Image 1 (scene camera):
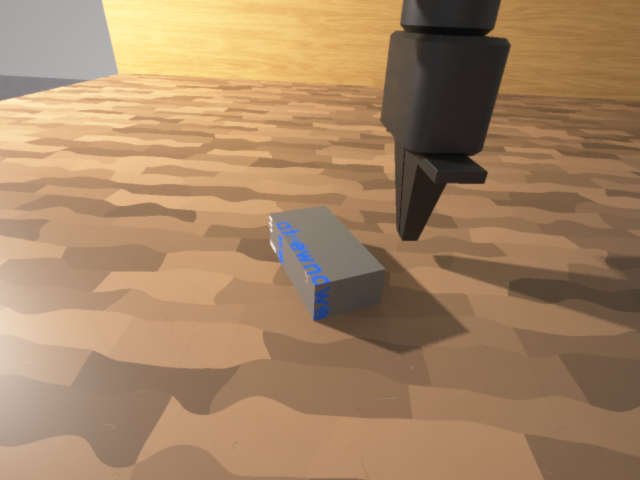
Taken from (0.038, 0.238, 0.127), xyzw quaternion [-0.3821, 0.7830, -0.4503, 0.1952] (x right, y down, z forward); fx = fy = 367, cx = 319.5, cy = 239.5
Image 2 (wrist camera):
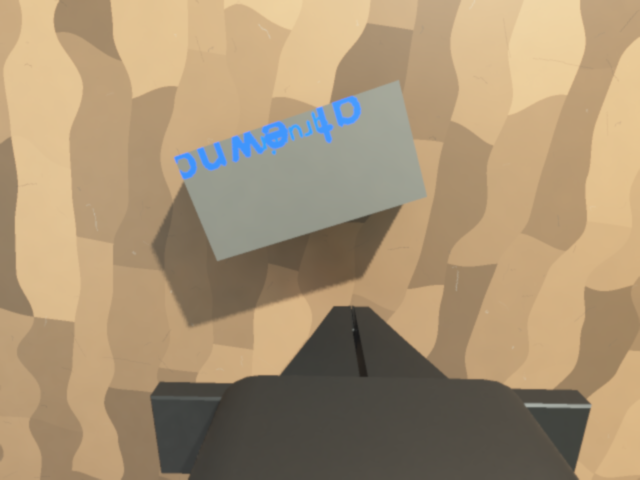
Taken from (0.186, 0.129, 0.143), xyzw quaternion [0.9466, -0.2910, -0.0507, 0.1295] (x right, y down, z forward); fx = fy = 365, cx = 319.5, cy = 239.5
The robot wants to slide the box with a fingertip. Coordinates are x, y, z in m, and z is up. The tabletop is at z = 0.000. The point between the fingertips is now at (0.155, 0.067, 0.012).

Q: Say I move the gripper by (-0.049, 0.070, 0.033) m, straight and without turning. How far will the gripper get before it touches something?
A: All the way

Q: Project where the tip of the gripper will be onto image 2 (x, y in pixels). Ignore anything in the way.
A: (86, 272)

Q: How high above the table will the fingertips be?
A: 0.045 m
